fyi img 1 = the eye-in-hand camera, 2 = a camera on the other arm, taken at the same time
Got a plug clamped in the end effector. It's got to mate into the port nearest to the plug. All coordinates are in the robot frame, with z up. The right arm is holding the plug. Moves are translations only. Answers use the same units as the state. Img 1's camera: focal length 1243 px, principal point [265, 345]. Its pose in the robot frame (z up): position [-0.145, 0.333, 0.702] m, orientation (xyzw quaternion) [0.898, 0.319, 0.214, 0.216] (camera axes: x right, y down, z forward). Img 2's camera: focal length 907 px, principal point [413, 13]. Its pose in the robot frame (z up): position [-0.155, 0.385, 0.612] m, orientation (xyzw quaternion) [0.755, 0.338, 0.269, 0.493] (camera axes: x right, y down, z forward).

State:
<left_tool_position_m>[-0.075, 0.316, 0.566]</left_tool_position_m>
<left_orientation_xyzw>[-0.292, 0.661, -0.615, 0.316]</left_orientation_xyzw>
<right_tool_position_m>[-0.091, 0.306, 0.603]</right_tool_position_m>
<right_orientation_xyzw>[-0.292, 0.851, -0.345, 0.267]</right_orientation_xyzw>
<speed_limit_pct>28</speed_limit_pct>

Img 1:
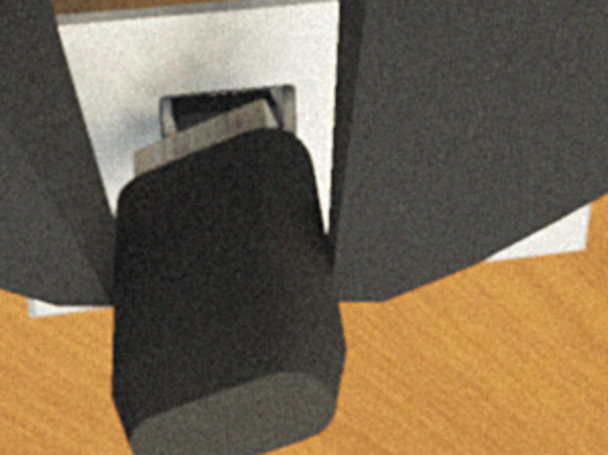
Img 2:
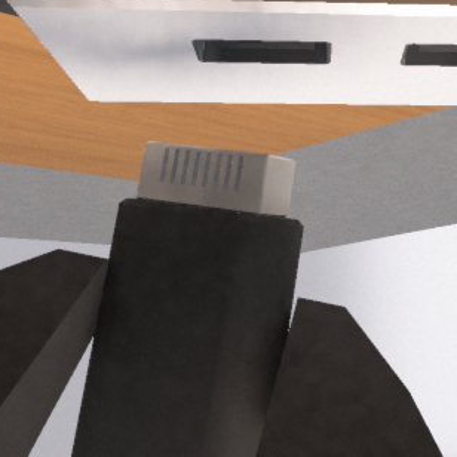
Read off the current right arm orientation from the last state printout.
[-0.292, 0.851, -0.345, 0.267]
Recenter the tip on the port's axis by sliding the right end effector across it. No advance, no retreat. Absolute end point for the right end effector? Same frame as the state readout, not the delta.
[-0.087, 0.307, 0.603]
